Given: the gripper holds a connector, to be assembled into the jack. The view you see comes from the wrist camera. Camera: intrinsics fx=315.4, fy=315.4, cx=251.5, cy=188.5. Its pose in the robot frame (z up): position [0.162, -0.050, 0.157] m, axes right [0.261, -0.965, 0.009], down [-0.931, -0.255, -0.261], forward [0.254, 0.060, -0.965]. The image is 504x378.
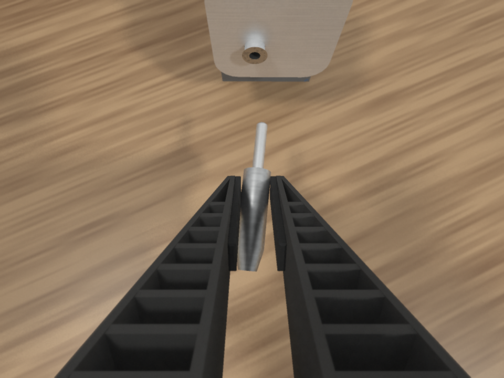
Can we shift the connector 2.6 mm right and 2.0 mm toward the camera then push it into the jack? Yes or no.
No. That move goes the wrong way. Tilt the connector's tail end 6° right and 2° toward the camera, pivoting on its tip. Move the connector 2.6 mm left and 2.0 mm toward the camera. Then slide it straight in.
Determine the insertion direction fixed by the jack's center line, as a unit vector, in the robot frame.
[0.97, 0.26, 0.00]
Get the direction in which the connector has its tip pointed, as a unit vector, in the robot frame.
[0.99, 0.16, 0.04]
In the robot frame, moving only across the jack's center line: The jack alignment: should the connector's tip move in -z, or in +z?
+z
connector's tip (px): (262, 123)
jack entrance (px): (254, 55)
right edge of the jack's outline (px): (260, 55)
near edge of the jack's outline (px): (254, 51)
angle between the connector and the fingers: 50°
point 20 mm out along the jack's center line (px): (254, 102)
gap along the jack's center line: 27.4 mm
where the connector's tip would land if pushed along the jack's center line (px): (261, 59)
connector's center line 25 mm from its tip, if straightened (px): (262, 190)
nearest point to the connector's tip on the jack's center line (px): (254, 121)
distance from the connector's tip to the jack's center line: 3.3 mm
